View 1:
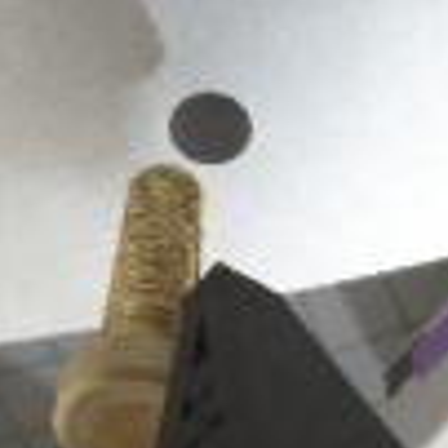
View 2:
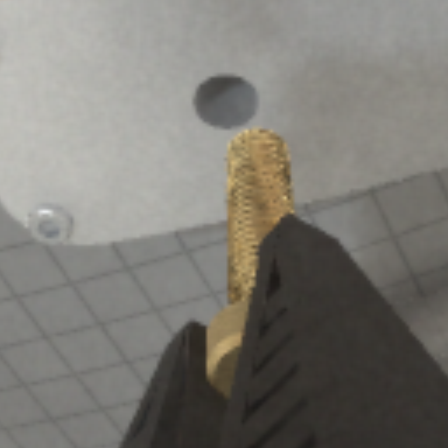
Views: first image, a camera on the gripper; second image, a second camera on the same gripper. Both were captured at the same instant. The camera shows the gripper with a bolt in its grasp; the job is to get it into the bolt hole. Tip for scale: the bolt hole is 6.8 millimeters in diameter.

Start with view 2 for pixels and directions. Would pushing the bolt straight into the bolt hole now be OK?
No. Shift the bolt 0.0029 m left and 0.0008 m farther from the camera. Then push it straight in.
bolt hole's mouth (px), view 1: (210, 129)
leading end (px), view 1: (166, 196)
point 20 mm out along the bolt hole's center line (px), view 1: (200, 255)
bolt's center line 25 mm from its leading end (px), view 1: (140, 395)
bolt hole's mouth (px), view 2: (226, 102)
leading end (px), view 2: (257, 151)
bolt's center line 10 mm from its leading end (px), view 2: (261, 217)
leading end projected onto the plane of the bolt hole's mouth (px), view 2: (254, 95)
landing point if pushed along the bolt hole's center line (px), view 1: (174, 137)
